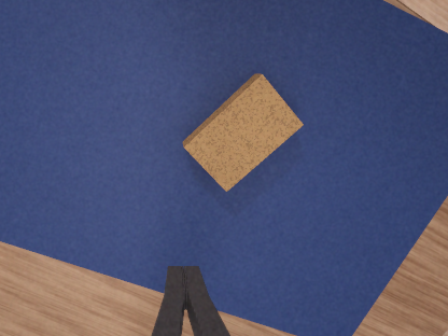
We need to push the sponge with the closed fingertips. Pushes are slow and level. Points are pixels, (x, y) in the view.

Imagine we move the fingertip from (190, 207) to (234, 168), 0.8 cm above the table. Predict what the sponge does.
It slides, and turns counterclockwise by about 15° (seen from above).
